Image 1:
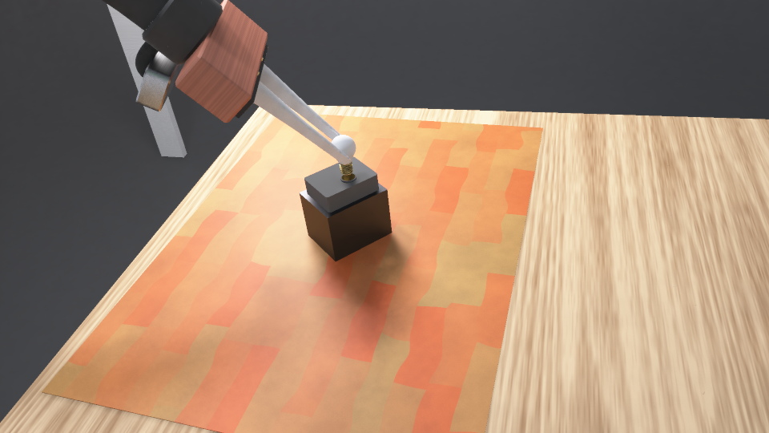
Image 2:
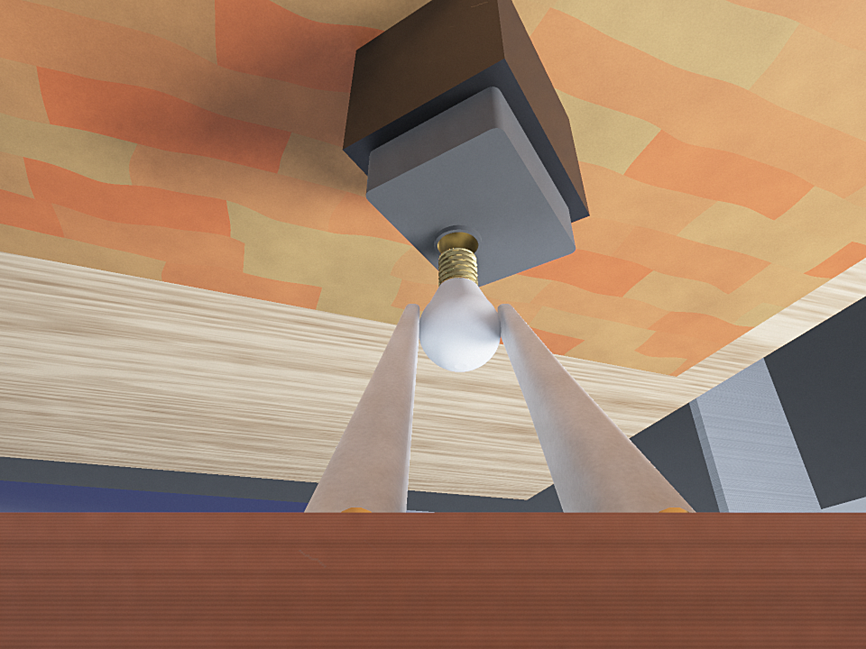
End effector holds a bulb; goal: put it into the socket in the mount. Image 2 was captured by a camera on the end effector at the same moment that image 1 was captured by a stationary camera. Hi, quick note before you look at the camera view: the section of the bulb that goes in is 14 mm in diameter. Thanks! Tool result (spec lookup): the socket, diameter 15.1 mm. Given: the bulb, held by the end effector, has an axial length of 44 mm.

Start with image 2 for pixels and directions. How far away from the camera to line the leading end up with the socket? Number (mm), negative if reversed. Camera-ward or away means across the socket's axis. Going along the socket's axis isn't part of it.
0.6

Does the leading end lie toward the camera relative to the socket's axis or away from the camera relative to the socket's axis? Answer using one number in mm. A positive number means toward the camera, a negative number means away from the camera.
0.6
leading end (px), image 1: (347, 172)
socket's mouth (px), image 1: (348, 176)
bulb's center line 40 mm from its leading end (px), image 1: (341, 140)
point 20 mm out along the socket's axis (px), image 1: (346, 161)
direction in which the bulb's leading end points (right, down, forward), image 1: [0.10, 0.79, 0.60]
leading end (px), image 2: (457, 259)
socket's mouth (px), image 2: (458, 246)
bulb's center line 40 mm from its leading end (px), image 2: (460, 355)
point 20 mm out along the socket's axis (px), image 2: (459, 289)
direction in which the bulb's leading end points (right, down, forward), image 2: [0.00, -0.84, 0.55]
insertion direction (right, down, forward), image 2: [0.00, -0.84, 0.54]
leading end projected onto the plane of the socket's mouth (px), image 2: (456, 244)
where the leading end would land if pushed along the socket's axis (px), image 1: (347, 177)

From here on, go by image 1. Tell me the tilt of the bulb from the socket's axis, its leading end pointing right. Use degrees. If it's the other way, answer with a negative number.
1

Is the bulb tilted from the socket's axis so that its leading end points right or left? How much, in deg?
right, 1°
